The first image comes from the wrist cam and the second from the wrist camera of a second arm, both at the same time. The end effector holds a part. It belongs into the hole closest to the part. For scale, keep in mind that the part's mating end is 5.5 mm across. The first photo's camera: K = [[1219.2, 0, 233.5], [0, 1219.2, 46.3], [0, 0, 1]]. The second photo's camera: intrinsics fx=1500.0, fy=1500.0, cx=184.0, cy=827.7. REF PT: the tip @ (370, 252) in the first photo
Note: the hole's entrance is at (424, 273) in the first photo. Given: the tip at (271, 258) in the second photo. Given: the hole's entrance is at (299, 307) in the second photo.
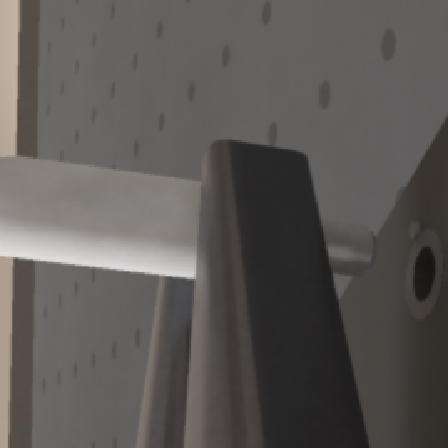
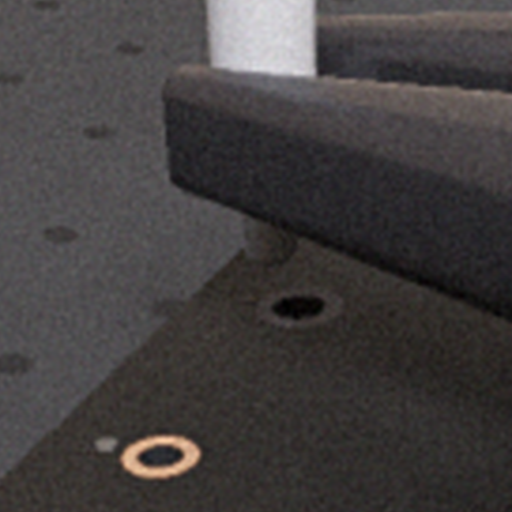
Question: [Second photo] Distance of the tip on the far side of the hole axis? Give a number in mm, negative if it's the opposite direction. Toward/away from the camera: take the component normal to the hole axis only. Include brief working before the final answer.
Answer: The second photo: tip at (271, 258), hole at (299, 307)
The first photo: tip at (370, 252), hole at (424, 273)
Let g be the gap along the axis, d the offset away from the second photo's camera, and s the offset to the right in the second photo
s ≈ -2.7 mm
In the second photo it looks 5.0 mm out along the axis: 0.91 g + 0.41 d = 5.0
In the first photo it looks -1.4 mm across the axis (down is positive): -0.89 d + 0.45 s = -1.4
Solving: g = 5.4 mm, d = 0.2 mm
Answer: 0.2
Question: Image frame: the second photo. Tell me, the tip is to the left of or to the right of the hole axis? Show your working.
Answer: Tip at (271, 258), hole at (299, 307)
Gap along the axis ≈ 5.4 mm
Pushed straight in, it lands at (273, 307)
Its miss has a component of 25.3 px to the left
Scale that way ≈ 9.44 px/mm
Offset = 25.3 / 9.44 = 2.7 mm
Answer: left
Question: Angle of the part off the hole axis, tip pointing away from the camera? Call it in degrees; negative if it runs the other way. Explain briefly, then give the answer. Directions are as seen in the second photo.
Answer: If it were straight, the part would be seen about 67° from end-on
It's seen about 66° from end-on
Its rear end leans 67 - 66 = 1° nearer to the camera, so its tip points further from the camera
Answer: 1
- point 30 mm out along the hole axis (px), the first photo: (146, 233)
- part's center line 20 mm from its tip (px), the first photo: (187, 228)
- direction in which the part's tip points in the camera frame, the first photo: [0.97, 0.16, 0.21]
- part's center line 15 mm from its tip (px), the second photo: (264, 107)
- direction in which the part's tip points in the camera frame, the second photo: [0.09, 0.71, 0.70]
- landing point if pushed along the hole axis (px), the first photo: (417, 259)
